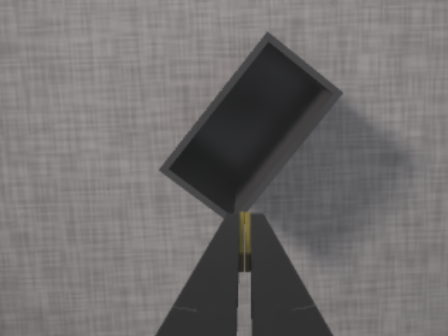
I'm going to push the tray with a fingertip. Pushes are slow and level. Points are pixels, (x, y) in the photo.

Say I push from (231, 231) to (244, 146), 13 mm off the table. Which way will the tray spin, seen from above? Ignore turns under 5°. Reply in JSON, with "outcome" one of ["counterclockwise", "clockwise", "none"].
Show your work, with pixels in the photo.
In the photo, it goes mostly up.
The center of mass is at (250, 122).
The push's line passes through the center of mass.
Pushing up, through the center of mass, slides it with almost no turn.
Answer: {"outcome": "none"}
